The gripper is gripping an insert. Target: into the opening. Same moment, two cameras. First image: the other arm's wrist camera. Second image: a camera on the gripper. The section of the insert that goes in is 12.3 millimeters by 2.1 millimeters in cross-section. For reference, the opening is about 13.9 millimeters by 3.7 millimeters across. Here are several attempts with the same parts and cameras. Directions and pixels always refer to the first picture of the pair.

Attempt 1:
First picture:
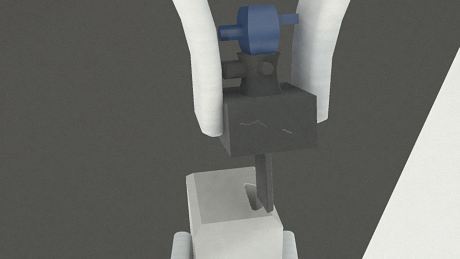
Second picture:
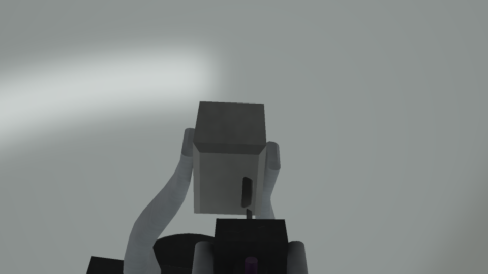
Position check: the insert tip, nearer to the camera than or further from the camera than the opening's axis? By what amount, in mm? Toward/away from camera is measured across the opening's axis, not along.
Nearer, 10.0 mm
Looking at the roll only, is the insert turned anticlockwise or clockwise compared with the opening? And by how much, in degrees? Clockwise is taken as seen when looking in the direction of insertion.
Anticlockwise, 2°
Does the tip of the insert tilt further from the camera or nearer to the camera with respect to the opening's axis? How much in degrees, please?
Nearer, 12°
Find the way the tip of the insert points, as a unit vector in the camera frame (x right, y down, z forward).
[0.07, 0.97, 0.24]

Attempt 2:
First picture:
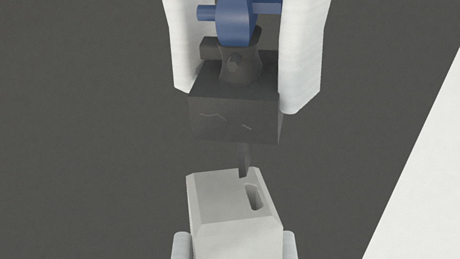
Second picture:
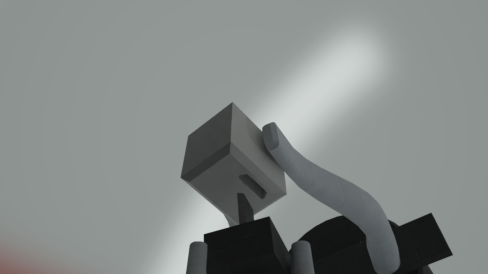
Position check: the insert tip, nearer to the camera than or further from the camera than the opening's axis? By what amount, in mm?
Further, 1.8 mm
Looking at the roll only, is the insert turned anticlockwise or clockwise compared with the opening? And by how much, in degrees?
Clockwise, 21°
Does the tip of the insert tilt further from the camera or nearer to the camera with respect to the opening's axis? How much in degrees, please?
Further, 10°
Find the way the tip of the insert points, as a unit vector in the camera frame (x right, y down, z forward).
[0.06, 0.80, 0.60]

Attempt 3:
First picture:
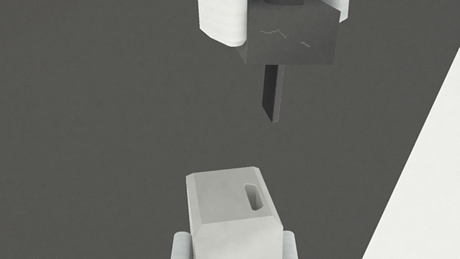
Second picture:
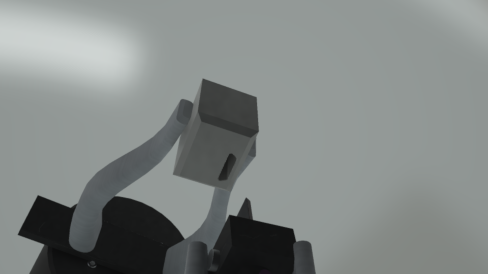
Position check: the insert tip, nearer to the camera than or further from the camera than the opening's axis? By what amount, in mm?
Further, 3.3 mm
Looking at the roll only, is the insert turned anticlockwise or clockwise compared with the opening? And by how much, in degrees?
Anticlockwise, 1°
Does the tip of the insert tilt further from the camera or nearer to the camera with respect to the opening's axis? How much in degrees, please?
Nearer, 1°
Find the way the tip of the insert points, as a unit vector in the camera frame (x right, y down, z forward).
[-0.05, 0.90, 0.43]
